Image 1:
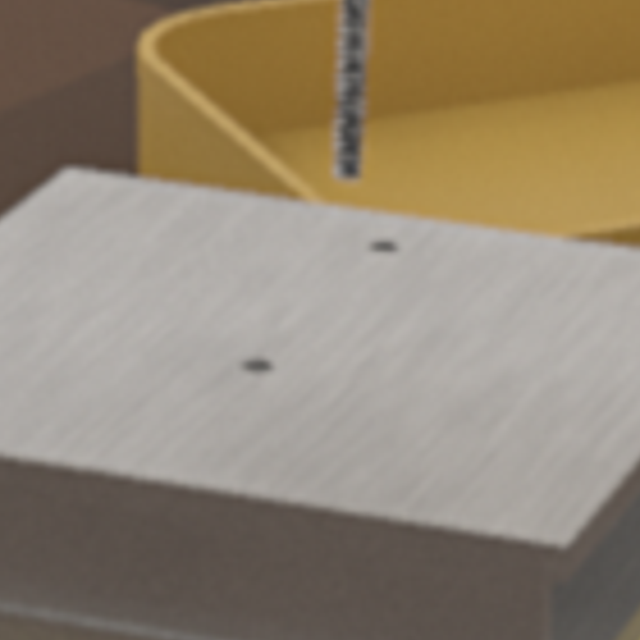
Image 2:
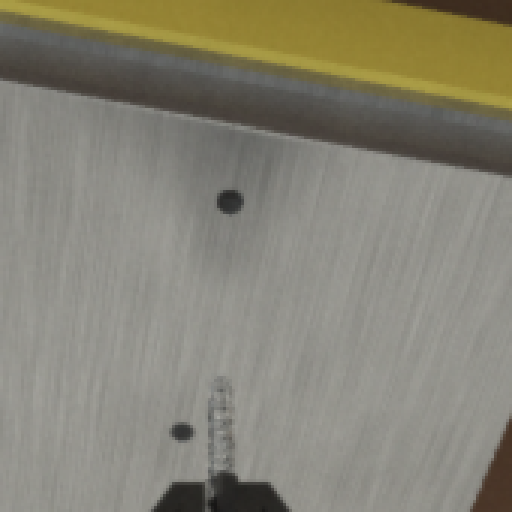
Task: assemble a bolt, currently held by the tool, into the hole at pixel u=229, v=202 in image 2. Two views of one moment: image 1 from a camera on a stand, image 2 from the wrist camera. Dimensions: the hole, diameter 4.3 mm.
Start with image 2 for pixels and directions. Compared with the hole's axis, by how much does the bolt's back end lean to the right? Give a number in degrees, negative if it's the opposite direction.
+1

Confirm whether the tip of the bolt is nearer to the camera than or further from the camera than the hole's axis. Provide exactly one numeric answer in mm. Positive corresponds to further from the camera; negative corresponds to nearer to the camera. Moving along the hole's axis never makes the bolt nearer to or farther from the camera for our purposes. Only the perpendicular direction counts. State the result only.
+21.7

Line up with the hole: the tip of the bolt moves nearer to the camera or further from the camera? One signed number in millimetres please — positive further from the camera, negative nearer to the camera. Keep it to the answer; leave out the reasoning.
-21.7

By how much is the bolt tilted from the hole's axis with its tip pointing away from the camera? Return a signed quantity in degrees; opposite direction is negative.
+5

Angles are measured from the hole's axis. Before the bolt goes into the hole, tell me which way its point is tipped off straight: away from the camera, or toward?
Away
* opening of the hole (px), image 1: (384, 246)
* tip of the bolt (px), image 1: (347, 176)
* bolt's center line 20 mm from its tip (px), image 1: (353, 33)
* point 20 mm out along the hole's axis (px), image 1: (384, 112)
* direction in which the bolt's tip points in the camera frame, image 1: [-0.06, 0.97, 0.24]
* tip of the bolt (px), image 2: (220, 386)
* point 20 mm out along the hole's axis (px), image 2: (227, 268)
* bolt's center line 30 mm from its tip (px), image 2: (220, 497)
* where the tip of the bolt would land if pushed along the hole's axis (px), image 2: (223, 322)
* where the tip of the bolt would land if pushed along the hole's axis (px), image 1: (347, 303)

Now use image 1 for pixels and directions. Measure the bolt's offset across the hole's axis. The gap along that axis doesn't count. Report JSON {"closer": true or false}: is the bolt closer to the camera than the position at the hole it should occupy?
{"closer": true}

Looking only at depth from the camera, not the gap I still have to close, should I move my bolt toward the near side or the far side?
Toward the far side.
